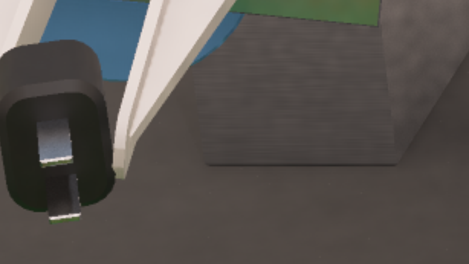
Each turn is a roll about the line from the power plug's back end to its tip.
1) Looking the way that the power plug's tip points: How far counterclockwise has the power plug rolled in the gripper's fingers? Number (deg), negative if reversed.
-10
